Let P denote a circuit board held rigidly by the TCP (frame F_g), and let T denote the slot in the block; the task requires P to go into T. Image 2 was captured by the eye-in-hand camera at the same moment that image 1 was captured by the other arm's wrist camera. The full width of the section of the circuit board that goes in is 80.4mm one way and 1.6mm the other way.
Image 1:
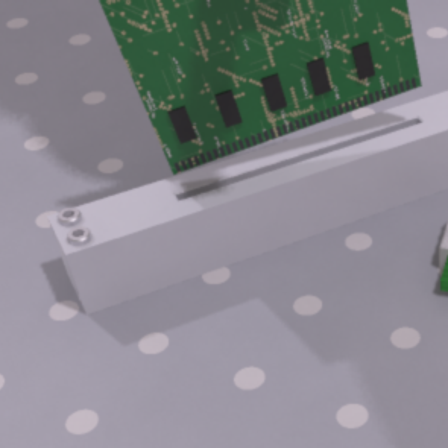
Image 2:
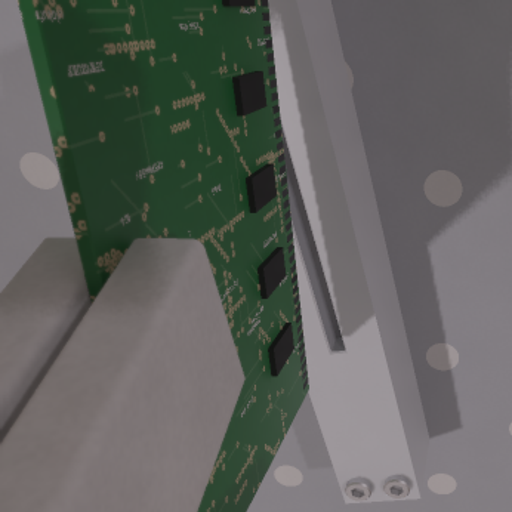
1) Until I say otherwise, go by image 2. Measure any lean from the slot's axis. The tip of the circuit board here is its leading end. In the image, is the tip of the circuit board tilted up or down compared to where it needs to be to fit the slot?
down

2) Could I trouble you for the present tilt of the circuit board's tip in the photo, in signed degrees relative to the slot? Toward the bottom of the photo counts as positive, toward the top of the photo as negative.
+8°

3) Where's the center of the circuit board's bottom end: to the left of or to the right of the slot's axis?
right

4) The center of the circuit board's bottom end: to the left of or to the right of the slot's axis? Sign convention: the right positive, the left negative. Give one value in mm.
+2.0

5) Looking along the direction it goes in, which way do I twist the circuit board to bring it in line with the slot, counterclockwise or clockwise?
Twist it 8° counterclockwise.

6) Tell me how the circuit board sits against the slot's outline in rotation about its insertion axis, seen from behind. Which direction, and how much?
Clockwise, 8 degrees

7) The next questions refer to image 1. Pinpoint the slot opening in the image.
[303, 156]

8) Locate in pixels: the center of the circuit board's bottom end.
[299, 128]

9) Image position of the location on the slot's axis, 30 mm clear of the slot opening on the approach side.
[293, 69]

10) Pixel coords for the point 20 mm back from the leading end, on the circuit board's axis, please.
[282, 72]

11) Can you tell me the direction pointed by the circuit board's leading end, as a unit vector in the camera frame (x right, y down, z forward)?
[0.15, 0.64, 0.75]

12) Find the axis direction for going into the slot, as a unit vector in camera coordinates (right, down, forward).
[0.01, 0.68, 0.73]

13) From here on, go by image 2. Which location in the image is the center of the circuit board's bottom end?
[284, 190]

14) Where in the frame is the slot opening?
[285, 173]

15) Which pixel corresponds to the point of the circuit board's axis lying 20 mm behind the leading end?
[247, 221]

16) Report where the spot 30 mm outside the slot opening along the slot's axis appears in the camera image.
[234, 242]

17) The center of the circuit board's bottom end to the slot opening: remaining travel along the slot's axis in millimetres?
8.7 mm

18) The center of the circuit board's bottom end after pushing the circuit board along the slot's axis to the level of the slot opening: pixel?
[296, 173]

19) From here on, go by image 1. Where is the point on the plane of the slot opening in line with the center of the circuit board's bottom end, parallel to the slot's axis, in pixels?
[302, 152]

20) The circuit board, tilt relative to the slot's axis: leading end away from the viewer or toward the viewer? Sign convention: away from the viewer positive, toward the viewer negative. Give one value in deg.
+2

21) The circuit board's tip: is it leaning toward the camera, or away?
away
